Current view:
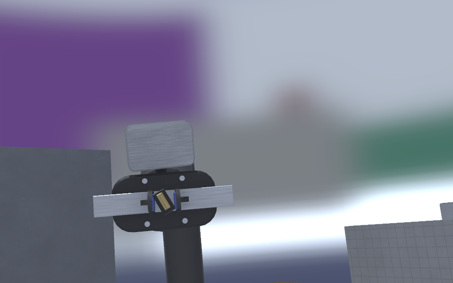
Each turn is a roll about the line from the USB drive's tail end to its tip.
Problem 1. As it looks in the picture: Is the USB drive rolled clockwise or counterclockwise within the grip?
counterclockwise
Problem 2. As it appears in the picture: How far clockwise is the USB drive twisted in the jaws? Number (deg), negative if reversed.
-27
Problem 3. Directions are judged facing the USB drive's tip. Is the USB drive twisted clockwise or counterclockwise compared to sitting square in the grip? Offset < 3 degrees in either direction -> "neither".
counterclockwise
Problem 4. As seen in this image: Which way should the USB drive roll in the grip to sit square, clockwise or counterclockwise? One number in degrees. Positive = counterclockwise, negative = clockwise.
-27
